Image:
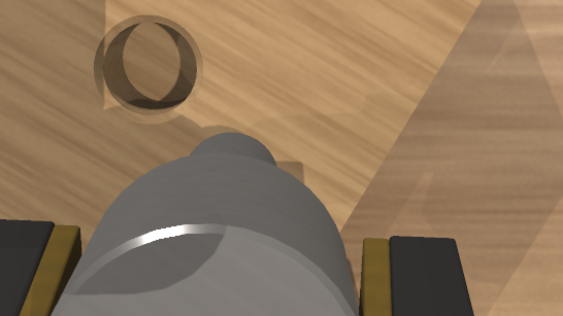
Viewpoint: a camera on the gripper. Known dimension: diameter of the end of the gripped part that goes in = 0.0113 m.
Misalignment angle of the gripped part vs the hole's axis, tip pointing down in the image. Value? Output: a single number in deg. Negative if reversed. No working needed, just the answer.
-2
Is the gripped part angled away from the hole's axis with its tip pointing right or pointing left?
left
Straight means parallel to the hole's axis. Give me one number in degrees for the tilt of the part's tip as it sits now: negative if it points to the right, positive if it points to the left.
+5°
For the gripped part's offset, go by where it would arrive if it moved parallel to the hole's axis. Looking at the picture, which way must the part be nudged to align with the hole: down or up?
Up
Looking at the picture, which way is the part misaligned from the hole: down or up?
Down
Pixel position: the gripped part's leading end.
(230, 179)
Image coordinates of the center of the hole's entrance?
(148, 69)
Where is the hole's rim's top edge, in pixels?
(147, 22)
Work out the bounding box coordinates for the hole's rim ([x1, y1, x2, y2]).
[101, 23, 195, 116]
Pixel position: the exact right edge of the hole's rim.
(195, 69)
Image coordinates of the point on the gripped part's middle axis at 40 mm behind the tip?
(216, 290)
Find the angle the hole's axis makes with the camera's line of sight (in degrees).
12°
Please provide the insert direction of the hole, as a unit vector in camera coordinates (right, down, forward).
[0.02, -0.09, 1.00]
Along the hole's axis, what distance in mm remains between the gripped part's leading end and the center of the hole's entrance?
Can't tell exactly when looking along the axis: about 0 to 16 mm. A side view would settle it.
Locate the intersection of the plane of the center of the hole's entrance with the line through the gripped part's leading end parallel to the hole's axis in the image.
(238, 166)
